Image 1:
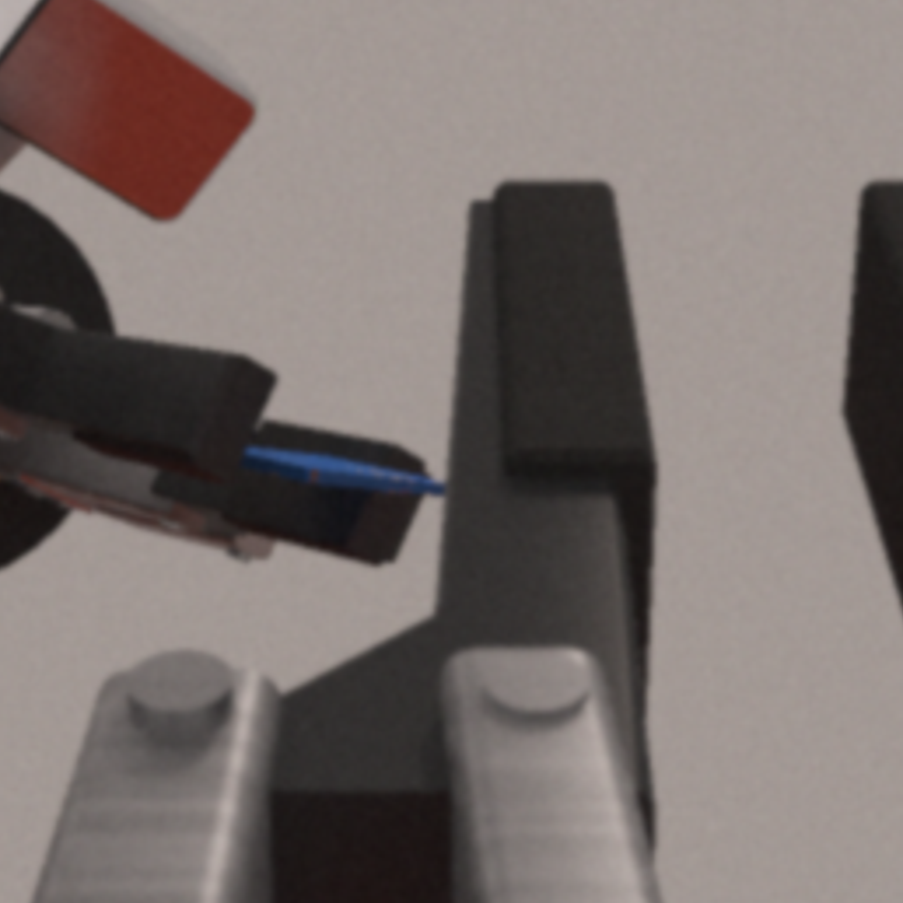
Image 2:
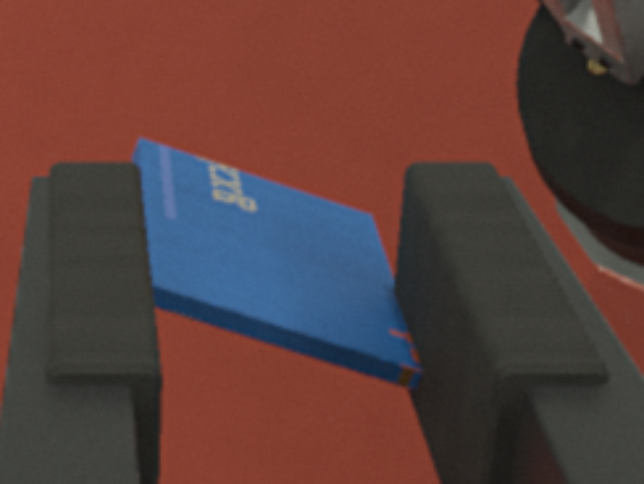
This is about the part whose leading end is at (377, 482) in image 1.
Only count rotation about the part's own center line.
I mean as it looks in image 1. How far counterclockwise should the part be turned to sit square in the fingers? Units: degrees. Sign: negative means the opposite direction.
-19
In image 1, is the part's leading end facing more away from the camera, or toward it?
Toward
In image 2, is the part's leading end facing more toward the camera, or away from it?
Away
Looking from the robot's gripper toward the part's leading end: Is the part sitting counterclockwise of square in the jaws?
No
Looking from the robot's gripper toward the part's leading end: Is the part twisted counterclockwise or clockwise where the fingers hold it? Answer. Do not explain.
Clockwise
